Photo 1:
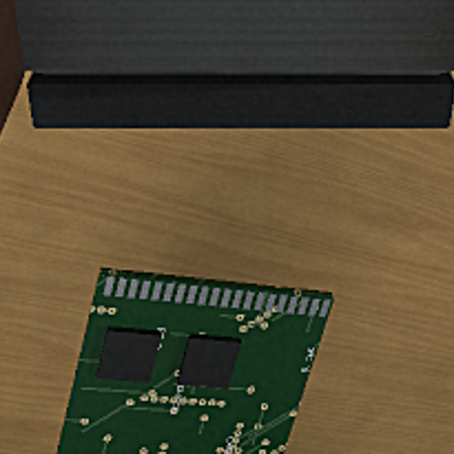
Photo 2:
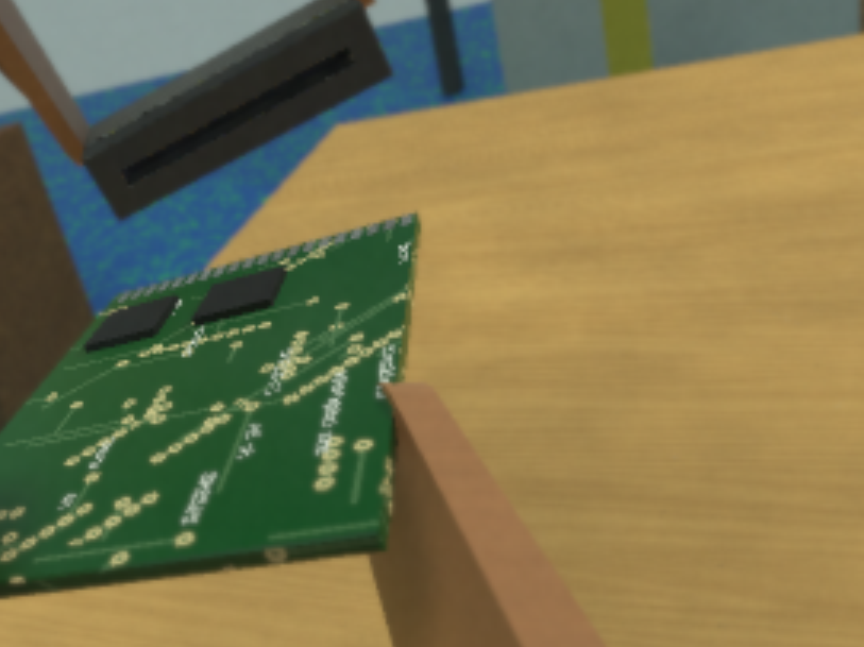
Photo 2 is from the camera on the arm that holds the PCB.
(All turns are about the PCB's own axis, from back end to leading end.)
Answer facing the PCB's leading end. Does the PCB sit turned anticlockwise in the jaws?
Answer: No

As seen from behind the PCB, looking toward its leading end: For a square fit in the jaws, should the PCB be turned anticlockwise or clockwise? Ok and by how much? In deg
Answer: 22.3 degrees clockwise

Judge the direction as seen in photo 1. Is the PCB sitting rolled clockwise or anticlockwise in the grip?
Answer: Clockwise
